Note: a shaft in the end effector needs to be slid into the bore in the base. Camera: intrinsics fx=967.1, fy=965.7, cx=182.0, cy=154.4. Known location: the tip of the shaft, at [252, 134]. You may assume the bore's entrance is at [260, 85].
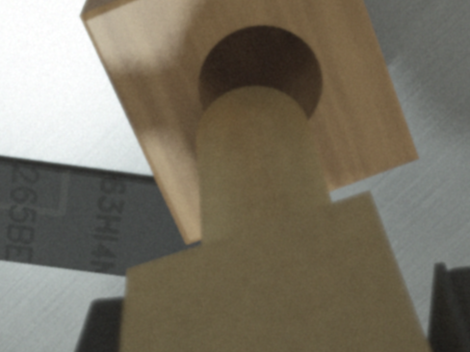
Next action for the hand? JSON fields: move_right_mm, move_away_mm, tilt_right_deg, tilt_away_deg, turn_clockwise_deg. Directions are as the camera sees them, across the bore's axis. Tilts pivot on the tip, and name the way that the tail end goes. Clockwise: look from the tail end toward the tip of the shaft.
{"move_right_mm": 2.9, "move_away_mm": -7.8, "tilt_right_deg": 0, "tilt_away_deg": -4, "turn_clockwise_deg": 0}
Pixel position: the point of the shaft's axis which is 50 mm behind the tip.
[280, 296]
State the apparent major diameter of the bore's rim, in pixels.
125 px
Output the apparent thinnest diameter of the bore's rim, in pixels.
117 px
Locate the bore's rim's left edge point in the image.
[199, 96]
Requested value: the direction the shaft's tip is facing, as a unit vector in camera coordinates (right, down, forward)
[-0.01, -0.45, 0.89]
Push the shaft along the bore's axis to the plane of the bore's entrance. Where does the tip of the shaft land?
[251, 128]
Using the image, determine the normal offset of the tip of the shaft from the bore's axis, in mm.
8.3 mm
